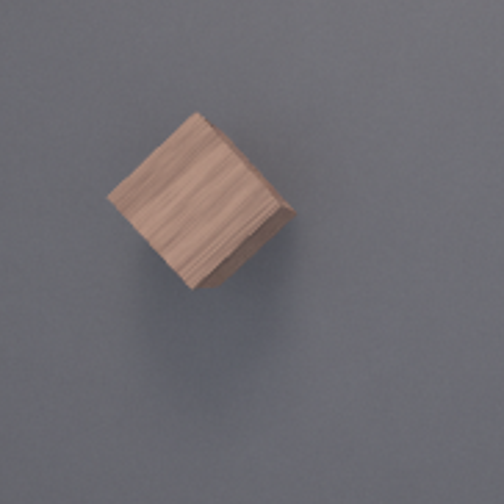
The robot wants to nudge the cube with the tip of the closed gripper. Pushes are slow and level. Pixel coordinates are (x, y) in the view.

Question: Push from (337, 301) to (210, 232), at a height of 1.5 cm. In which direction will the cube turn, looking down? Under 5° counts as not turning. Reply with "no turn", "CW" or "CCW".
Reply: CW
